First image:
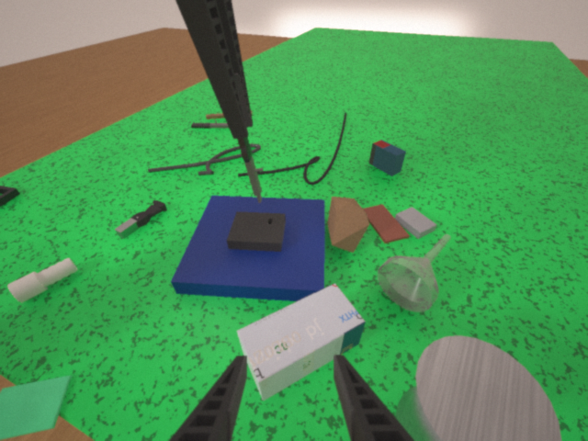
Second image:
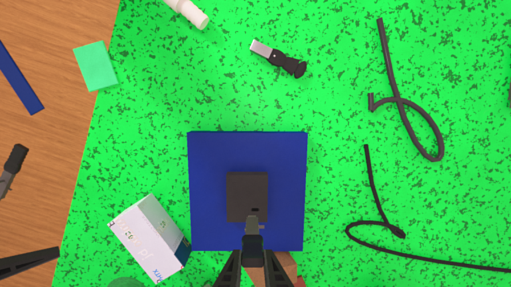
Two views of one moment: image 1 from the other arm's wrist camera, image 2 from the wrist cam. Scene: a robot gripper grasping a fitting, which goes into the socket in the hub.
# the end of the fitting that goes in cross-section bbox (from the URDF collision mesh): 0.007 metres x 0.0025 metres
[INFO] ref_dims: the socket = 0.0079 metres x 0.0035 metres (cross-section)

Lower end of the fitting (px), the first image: (260, 200)
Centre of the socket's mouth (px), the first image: (270, 221)
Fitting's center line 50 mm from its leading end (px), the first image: (245, 149)
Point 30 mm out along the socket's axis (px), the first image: (267, 196)
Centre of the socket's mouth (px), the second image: (255, 209)
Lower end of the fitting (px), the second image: (252, 216)
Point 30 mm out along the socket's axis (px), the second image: (255, 225)
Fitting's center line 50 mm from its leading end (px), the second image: (252, 242)
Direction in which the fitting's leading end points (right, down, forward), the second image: [-0.02, -0.02, 1.00]
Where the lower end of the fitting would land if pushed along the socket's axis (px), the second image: (252, 203)
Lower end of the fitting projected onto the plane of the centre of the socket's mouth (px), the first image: (262, 222)
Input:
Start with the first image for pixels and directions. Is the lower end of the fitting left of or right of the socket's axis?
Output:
Left
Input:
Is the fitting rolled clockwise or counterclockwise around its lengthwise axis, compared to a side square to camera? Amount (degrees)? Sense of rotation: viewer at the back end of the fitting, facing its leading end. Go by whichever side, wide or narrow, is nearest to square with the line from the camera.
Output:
Hard to tell from this view: probably between 31 degrees clockwise and 17 degrees counterclockwise. A closer look or another angle would help.
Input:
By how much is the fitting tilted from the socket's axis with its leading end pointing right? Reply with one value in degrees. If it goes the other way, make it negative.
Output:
+8
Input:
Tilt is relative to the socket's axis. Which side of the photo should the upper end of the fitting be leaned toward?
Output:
The right.
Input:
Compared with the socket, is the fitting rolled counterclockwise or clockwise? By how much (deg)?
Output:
Hard to tell from this view: somewhere between 16 degrees clockwise and 18 degrees counterclockwise. I'd look again from closer, or from another side.
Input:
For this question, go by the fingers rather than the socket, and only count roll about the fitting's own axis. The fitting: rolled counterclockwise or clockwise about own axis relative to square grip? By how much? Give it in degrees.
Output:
Unclear from this view: probably between 7 degrees clockwise and 26 degrees counterclockwise. A closer look or another angle would help.
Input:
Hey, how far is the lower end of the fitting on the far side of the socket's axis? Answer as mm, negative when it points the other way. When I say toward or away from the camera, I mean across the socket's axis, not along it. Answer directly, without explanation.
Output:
-1.3
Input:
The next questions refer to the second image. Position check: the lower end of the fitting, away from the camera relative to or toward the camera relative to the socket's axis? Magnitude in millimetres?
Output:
Toward, 6.7 mm
